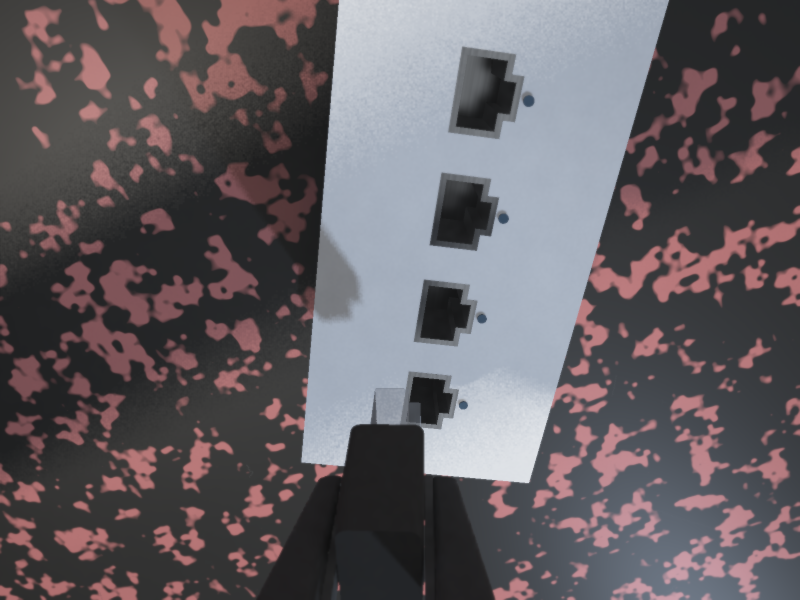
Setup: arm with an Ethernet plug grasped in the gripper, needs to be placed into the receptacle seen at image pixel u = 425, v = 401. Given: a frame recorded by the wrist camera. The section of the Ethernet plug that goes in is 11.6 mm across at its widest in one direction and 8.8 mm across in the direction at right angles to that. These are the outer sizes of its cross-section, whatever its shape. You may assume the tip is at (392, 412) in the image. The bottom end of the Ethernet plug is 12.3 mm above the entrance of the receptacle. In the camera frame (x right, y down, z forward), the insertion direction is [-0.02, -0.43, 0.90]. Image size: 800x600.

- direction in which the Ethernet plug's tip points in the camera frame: [0.04, -0.44, 0.90]
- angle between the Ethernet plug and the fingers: 1 degree
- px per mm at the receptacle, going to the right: 4.5
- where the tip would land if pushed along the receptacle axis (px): (392, 378)
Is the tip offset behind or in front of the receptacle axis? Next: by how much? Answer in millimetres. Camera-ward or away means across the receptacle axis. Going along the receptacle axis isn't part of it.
6.4 mm in front
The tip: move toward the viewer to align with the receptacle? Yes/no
no
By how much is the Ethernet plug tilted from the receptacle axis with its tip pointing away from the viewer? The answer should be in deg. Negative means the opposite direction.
-1
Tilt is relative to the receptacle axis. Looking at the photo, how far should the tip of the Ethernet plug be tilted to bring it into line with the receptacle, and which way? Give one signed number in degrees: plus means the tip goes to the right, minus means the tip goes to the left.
-3°
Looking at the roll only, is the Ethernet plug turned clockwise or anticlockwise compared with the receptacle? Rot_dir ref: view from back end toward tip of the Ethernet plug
anticlockwise
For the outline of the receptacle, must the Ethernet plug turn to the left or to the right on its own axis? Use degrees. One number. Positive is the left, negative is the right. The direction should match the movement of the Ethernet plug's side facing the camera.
-9
